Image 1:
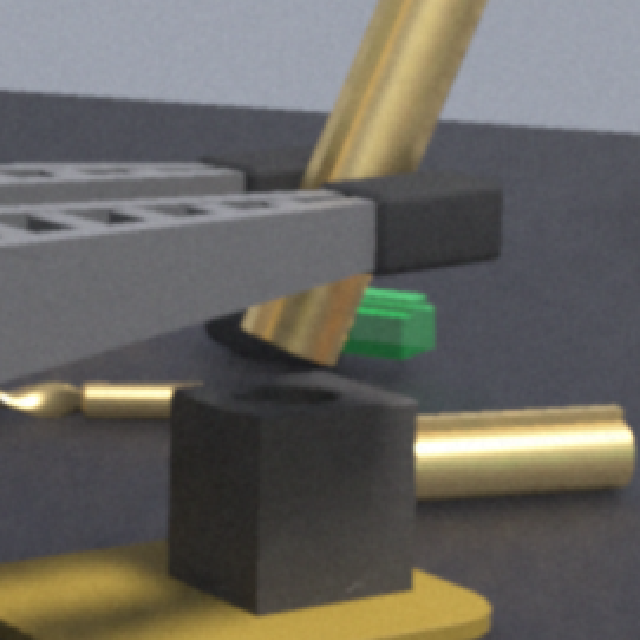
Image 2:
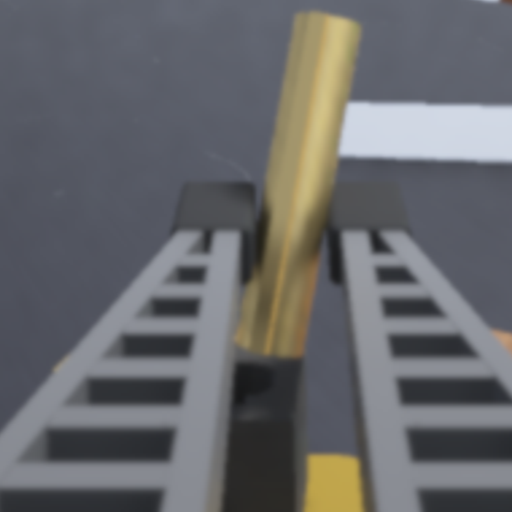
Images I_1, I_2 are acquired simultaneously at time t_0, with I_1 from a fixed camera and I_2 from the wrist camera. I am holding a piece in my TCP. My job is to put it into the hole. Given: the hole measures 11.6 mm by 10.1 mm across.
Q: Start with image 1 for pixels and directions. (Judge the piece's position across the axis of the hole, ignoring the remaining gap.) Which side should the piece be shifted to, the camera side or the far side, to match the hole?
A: The far side, 5.9 mm.
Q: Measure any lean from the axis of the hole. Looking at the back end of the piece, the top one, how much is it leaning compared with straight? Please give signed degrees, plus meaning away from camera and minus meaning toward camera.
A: +2°
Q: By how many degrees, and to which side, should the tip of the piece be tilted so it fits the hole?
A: 21° to the right
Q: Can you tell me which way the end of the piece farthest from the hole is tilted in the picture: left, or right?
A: Right
